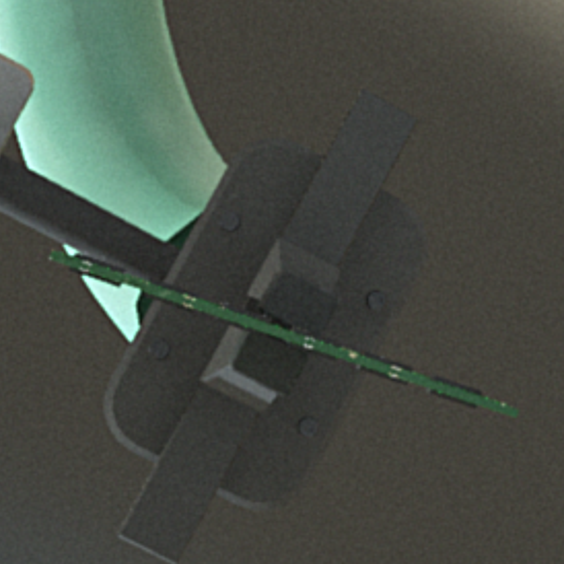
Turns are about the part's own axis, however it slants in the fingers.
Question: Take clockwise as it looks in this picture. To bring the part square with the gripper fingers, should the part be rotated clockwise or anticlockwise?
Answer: clockwise
